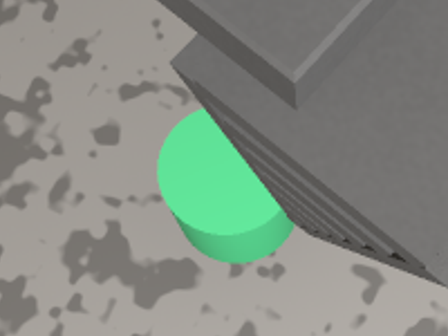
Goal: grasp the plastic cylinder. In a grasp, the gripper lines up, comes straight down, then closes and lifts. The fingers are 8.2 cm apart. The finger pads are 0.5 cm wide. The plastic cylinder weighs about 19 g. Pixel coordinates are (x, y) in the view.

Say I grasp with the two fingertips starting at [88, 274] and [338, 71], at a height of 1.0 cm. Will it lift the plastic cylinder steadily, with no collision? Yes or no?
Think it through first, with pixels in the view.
Way in: clear.
The fingers overlap it by 1.6 cm from their tips.
Width at the pads: 3.0 cm
Once gripped, the pads press on it about 15° from head-on.
Weight: about 19 g
Center of mass: [232, 187], 0.7 cm horizontally from the middle of where it's gripped
The pads can hold that.
Answer: Yes
